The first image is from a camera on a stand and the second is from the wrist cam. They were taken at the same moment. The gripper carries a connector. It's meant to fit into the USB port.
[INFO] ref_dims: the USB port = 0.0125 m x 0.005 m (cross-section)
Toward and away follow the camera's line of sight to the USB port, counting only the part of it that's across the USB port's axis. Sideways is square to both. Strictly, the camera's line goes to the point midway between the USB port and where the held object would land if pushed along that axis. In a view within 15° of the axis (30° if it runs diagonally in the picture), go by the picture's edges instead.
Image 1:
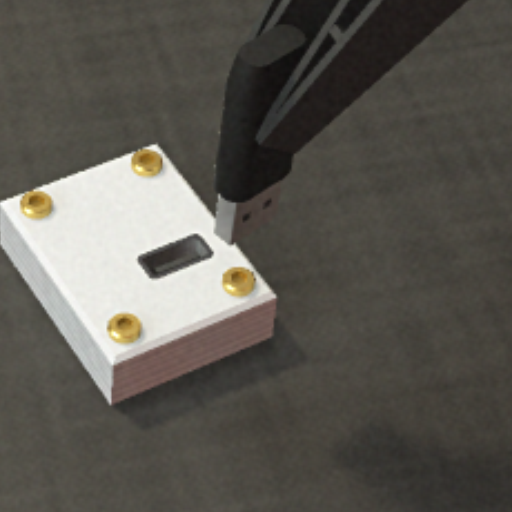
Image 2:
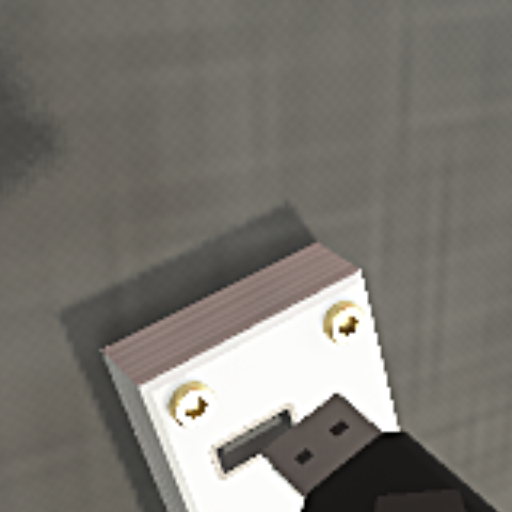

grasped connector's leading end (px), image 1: (244,225)
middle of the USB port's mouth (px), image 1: (175,256)
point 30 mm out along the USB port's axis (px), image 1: (183,148)
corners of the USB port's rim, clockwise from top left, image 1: (141,259), (196,237), (209,253), (154,276)
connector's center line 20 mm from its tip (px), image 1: (256,146)
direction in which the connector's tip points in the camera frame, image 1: [-0.08, 0.72, 0.69]
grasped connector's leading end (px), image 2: (305,431)
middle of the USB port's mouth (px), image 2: (256,440)
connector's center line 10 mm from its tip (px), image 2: (347,472)
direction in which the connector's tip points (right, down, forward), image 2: [-0.60, -0.45, 0.66]
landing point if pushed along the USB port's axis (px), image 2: (207,347)
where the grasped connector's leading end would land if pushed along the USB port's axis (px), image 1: (235,316)
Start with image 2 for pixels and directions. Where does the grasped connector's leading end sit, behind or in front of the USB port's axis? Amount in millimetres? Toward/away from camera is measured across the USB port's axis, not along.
in front, 18.0 mm
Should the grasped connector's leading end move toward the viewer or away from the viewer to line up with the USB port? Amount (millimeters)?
away, 18.0 mm
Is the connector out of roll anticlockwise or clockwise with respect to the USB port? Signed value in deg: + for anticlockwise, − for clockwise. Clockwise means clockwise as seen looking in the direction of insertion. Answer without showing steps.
13
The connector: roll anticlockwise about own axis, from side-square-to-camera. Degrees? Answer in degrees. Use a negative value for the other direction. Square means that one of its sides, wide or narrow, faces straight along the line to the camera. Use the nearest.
-9
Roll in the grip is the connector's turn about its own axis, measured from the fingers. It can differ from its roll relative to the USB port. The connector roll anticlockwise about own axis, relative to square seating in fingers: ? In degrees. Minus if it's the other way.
20
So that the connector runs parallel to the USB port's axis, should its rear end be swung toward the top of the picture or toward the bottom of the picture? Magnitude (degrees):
up, 2 degrees
